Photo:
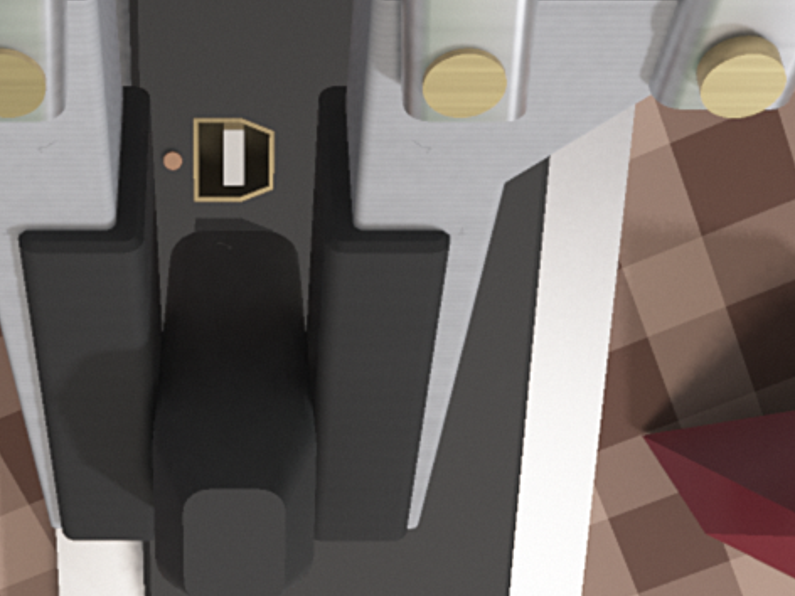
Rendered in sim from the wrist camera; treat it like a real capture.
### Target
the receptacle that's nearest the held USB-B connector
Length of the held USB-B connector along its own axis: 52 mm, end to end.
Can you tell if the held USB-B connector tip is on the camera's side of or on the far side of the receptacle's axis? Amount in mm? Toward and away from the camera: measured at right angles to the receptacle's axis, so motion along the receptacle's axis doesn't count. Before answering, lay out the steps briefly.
Tip at (234, 257), receptacle at (233, 160)
Gap along the axis ≈ 33.0 mm
Pushed straight in, it lands at (234, 151)
Its miss has a component of 8.9 px towards the camera
Scale that way ≈ 8.56 px/mm
Offset = 8.9 / 8.56 = 1.0 mm
Answer: camera's side, 1.0 mm
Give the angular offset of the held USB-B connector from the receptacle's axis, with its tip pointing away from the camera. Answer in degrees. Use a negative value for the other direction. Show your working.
If it were straight, the held USB-B connector would be seen about 21° from end-on
It's seen about 22° from end-on
Its tail end leans 22 - 21 = 1° away from the camera, so its tip points towards the camera
Answer: -1
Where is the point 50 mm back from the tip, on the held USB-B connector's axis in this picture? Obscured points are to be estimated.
(234, 530)
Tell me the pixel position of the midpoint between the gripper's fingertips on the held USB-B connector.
(234, 464)
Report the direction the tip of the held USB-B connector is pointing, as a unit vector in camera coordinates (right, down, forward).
[0.00, -0.45, 0.89]
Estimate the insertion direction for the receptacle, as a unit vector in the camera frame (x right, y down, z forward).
[0.00, -0.44, 0.90]
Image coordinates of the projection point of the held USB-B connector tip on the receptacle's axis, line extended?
(233, 267)
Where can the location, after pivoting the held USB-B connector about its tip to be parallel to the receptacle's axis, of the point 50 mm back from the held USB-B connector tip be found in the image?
(234, 523)
